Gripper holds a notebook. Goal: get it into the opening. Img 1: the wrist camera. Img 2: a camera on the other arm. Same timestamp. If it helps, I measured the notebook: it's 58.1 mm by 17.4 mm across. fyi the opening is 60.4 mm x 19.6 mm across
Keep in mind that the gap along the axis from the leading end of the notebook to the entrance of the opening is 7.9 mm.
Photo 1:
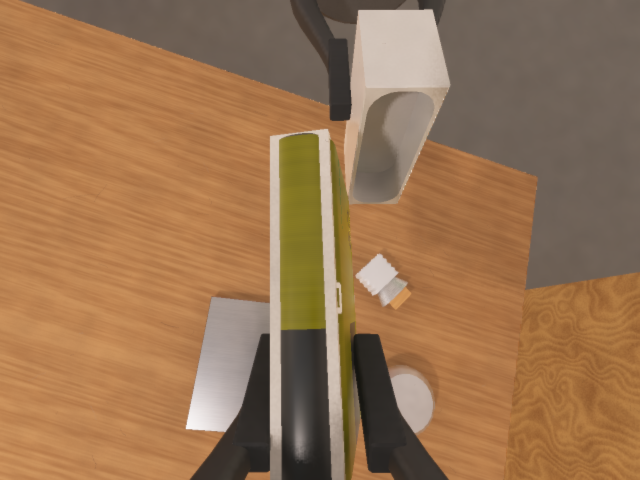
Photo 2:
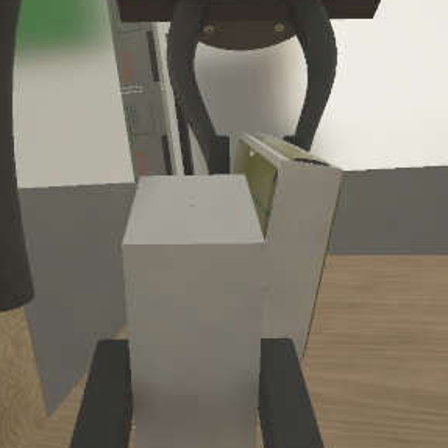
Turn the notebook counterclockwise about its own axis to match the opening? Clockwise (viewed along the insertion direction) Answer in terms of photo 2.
No
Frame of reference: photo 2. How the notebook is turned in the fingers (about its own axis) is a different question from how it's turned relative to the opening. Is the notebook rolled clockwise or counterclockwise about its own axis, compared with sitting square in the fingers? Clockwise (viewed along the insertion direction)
Counterclockwise
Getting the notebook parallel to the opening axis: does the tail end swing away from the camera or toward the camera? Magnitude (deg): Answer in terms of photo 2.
10° toward
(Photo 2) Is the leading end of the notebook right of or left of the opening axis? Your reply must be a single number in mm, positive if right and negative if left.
24.4
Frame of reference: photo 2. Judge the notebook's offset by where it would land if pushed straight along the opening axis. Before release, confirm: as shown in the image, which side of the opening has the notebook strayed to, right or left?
Right
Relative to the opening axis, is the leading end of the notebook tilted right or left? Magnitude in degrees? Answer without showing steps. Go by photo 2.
3° right
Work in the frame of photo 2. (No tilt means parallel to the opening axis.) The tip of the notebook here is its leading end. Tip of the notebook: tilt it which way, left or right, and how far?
3° to the left
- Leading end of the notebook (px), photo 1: (317,176)
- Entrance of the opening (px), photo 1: (385,160)
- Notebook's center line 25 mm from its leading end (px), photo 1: (320,248)
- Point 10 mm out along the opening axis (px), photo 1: (388,184)
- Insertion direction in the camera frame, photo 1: [-0.01, -0.92, 0.39]
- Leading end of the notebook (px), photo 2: (290,272)
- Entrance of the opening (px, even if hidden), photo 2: (194,298)
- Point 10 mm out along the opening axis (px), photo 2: (193,276)
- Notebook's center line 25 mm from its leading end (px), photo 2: (272,243)
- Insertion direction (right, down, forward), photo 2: [-0.01, 0.35, -0.93]
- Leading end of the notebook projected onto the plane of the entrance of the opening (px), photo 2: (296,290)
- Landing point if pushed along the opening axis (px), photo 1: (317,157)
